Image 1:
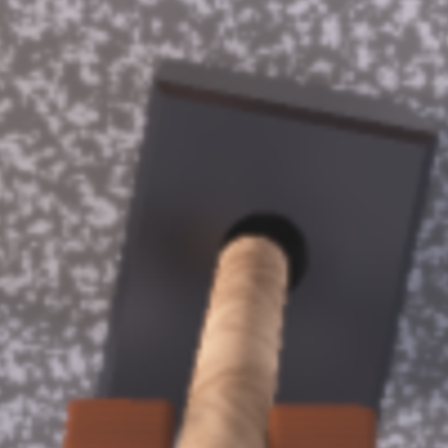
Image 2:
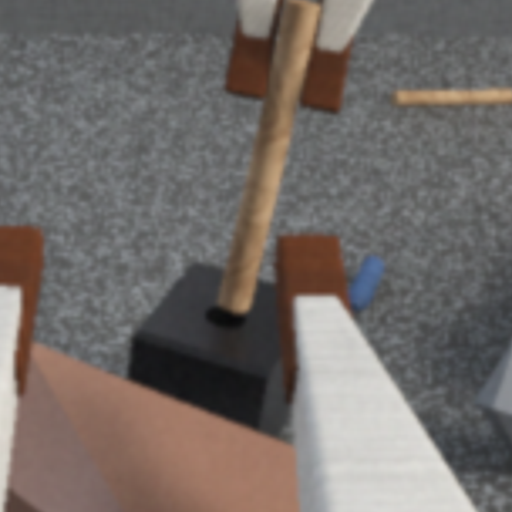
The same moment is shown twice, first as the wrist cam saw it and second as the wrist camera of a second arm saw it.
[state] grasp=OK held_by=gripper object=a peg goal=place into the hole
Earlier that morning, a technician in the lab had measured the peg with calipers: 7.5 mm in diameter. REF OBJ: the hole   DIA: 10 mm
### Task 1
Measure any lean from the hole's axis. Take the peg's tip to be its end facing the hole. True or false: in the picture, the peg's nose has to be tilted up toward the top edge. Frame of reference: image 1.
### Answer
False

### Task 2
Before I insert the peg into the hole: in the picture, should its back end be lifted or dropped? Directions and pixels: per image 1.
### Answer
Lifted

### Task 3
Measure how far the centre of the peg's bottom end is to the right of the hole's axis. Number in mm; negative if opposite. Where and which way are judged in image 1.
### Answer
-1

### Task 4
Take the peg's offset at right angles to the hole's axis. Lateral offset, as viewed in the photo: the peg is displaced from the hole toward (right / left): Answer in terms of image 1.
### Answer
Left

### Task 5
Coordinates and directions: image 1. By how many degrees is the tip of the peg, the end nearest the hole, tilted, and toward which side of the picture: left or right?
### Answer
3° to the right

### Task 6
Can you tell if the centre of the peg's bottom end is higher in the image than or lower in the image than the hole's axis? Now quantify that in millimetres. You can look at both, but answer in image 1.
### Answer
1 mm lower

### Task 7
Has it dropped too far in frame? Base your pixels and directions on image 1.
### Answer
Yes
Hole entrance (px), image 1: [264, 256]
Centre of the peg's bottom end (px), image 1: [252, 269]
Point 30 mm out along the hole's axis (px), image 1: [269, 308]
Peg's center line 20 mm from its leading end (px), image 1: [243, 329]
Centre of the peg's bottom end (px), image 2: [233, 304]
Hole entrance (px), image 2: [225, 317]
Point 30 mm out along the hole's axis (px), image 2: [244, 203]
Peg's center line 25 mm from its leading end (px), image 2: [256, 206]
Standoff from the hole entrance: 3 mm
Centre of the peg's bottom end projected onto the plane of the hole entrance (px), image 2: [231, 316]
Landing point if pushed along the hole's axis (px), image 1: [252, 264]

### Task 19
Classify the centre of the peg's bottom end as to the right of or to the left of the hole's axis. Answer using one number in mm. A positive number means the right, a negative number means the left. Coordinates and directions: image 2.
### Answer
+1

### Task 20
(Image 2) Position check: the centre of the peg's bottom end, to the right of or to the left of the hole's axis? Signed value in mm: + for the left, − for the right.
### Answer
-1
